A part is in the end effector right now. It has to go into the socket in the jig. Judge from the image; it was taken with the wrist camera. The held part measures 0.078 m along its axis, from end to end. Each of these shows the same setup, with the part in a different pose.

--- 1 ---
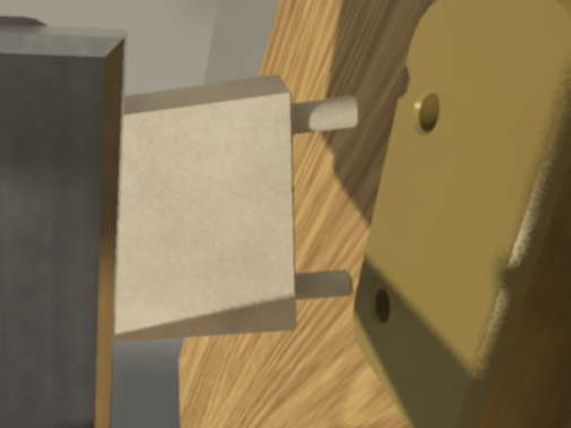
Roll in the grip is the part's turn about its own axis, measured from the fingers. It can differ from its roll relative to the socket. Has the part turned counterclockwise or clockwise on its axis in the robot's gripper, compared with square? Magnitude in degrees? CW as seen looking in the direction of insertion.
8.6 degrees clockwise

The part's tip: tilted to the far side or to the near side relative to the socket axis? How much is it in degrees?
8.1 degrees to the near side

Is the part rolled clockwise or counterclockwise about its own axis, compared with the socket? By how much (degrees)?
8.2 degrees clockwise

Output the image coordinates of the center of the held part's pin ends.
(352, 203)

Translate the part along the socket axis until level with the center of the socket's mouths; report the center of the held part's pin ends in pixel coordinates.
(387, 205)

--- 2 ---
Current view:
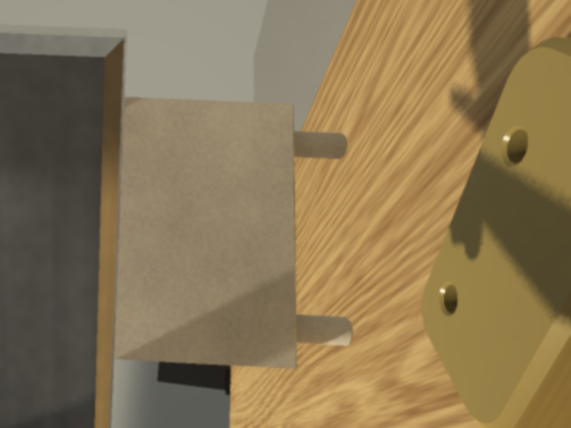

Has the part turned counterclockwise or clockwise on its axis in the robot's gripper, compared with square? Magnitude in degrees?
30.0 degrees counterclockwise

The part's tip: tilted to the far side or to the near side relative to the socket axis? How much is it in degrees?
4.9 degrees to the far side

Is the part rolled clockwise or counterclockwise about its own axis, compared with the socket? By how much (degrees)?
39.2 degrees counterclockwise

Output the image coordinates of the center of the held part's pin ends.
(345, 235)

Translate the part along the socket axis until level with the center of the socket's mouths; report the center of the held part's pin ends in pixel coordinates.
(492, 249)

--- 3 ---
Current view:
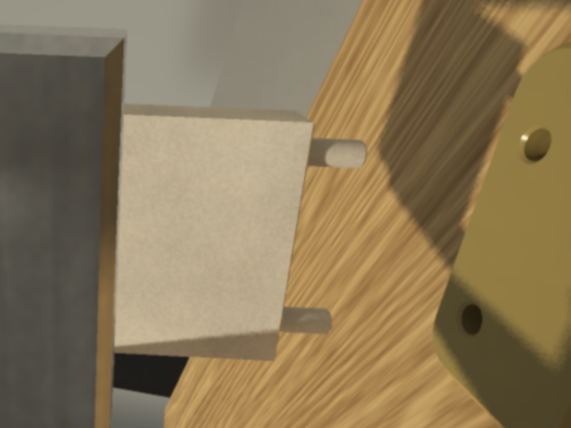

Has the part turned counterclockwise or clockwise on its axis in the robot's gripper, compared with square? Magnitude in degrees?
0.0 degrees

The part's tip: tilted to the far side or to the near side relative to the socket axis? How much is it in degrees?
1.1 degrees to the near side

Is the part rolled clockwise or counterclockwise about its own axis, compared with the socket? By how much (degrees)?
5.9 degrees clockwise

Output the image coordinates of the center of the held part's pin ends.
(344, 242)

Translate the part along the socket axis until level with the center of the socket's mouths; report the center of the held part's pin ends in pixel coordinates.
(489, 268)

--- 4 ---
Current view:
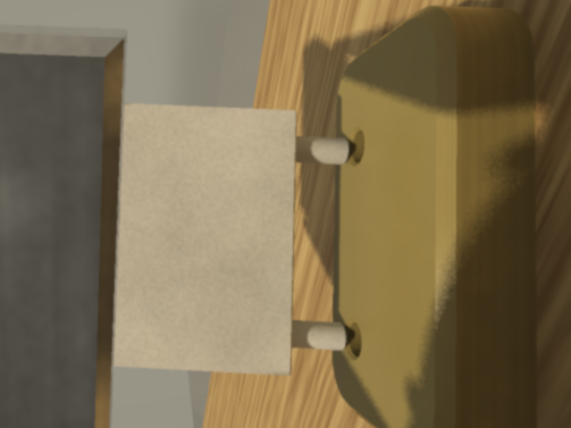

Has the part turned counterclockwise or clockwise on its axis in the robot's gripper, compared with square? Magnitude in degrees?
24.0 degrees counterclockwise

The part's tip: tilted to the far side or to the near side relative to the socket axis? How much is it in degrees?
0.0 degrees

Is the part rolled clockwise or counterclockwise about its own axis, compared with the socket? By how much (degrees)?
0.4 degrees counterclockwise

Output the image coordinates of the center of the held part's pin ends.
(344, 242)

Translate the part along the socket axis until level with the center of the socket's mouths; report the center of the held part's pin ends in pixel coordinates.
(344, 242)

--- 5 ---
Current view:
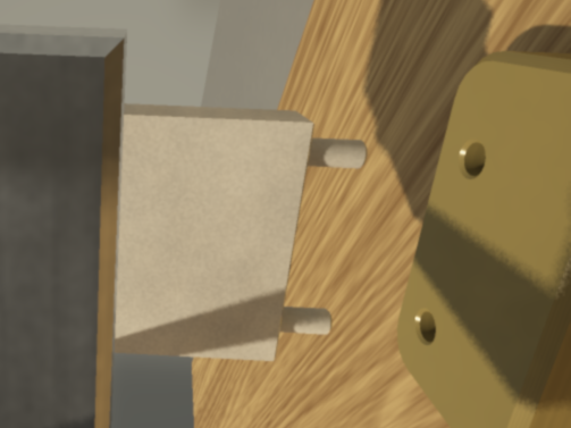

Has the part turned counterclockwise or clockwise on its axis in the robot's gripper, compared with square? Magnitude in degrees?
0.0 degrees

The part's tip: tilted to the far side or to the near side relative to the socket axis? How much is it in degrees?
0.0 degrees

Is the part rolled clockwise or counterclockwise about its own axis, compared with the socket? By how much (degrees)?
0.0 degrees

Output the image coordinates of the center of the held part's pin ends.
(344, 242)

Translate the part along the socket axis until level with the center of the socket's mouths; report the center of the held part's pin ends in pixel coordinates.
(446, 247)

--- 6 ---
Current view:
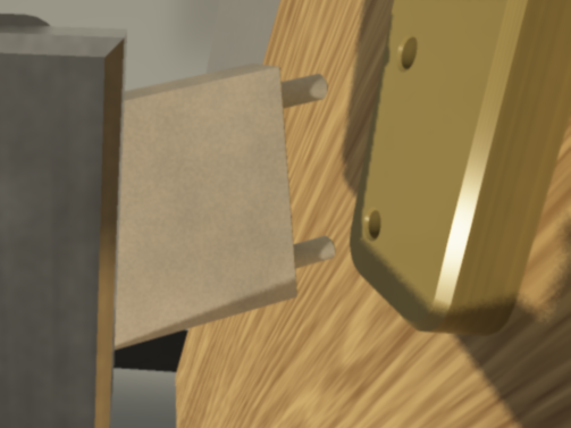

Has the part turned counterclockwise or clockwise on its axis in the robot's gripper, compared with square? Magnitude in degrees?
3.1 degrees counterclockwise

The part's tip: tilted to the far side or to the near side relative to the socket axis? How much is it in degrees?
10.7 degrees to the far side

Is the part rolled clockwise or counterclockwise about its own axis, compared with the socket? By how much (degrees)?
2.6 degrees clockwise

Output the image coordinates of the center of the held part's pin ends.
(326, 170)

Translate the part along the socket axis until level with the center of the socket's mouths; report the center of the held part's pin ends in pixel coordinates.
(382, 174)

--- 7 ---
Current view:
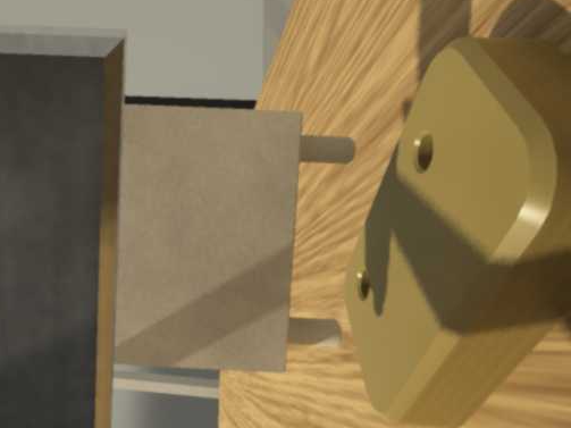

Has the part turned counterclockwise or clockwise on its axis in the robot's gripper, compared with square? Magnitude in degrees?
16.1 degrees counterclockwise

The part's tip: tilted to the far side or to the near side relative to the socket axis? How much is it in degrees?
5.2 degrees to the far side

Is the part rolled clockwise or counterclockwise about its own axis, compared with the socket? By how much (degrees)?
38.3 degrees counterclockwise

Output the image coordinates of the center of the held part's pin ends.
(344, 242)

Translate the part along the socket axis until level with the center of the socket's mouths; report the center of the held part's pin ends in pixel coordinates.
(387, 245)

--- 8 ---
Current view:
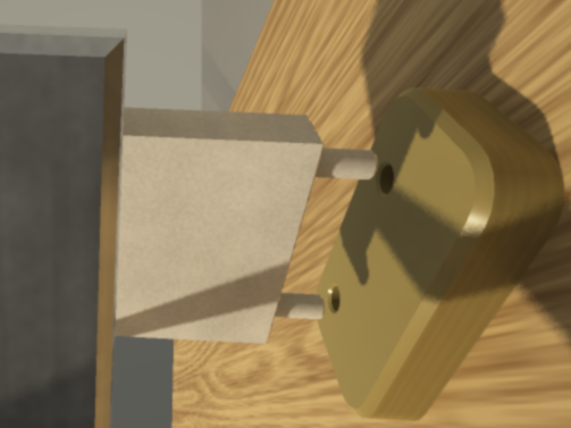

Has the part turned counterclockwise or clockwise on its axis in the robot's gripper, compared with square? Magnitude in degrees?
14.8 degrees clockwise

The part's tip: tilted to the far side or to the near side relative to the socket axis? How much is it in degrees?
1.0 degrees to the near side

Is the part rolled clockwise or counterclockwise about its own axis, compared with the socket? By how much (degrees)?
0.8 degrees counterclockwise

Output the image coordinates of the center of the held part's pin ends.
(344, 243)

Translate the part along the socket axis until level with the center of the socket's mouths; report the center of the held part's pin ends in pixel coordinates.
(397, 246)
